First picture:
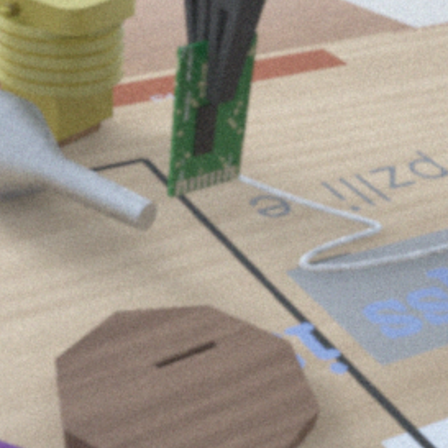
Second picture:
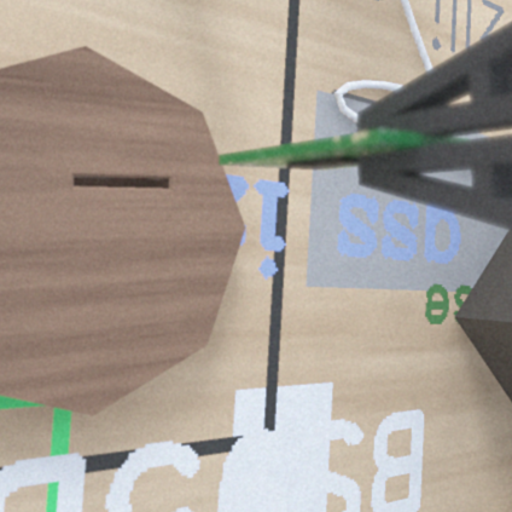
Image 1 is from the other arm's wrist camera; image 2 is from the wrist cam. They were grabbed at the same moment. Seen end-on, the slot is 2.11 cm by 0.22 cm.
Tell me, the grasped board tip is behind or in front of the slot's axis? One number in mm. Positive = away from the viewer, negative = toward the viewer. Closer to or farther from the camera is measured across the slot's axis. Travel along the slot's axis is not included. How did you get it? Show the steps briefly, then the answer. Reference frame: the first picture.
The first picture: tip at (203, 187), slot at (187, 354)
The second picture: tip at (273, 162), slot at (124, 182)
Let g be the gap along the axis, d the offset away from the first picture's camera, and s the offset to the right in the first picture
s ≈ 0.0 mm
In the first picture it looks 41.4 mm out along the axis: 0.77 g + 0.64 d = 41.4
In the second picture it looks 0.0 mm across the axis (down is positive): -0.7 d + 0.72 s = 0.0
Solving: g = 53.8 mm, d = 0.0 mm
Answer: 0.0
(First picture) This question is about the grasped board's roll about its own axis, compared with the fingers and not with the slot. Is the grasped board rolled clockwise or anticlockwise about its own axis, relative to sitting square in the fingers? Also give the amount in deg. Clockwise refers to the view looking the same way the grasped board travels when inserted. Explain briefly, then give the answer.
Across its tip, its midline runs from (168, 197) to (237, 177)
Square in the fingers, that would run from (168, 197) to (237, 177)
So it's rolled about 0°
Answer: 0°
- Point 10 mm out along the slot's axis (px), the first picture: (189, 326)
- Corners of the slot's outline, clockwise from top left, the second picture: (74, 175), (170, 178), (170, 188), (74, 186)
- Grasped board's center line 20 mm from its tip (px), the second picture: (356, 152)
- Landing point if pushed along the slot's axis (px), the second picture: (124, 182)
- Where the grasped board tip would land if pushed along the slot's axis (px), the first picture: (187, 354)
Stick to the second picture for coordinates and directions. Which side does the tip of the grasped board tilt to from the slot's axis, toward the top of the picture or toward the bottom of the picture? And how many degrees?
0°
